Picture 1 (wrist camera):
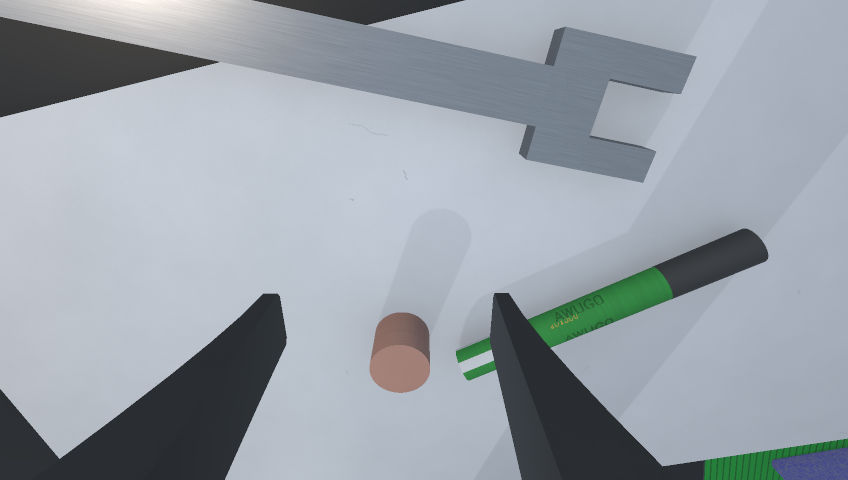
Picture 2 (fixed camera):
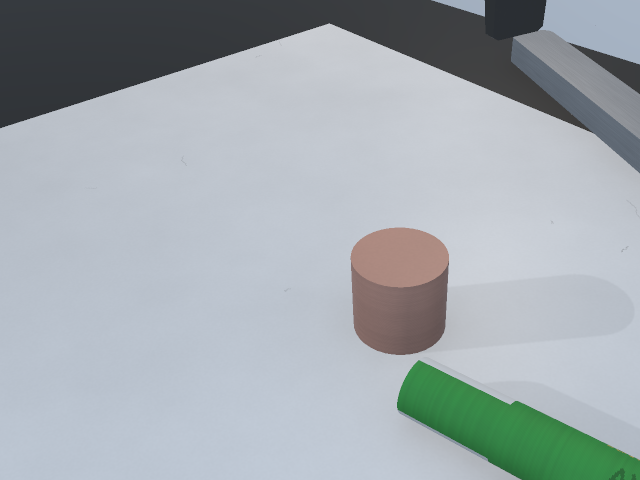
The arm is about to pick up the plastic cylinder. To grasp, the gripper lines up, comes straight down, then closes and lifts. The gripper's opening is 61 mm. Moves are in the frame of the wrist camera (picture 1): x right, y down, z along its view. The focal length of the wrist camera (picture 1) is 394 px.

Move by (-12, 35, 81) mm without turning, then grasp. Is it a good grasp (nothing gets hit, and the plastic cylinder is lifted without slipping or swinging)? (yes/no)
yes

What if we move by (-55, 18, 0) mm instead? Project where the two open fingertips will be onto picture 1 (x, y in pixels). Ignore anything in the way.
(94, 378) and (303, 377)

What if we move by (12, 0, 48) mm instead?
(354, 294) and (501, 294)

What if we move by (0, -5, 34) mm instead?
(315, 287) and (476, 287)

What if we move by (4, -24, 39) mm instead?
(328, 237) and (484, 237)

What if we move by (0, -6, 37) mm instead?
(317, 282) and (475, 282)

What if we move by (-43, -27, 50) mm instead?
(224, 230) and (369, 230)
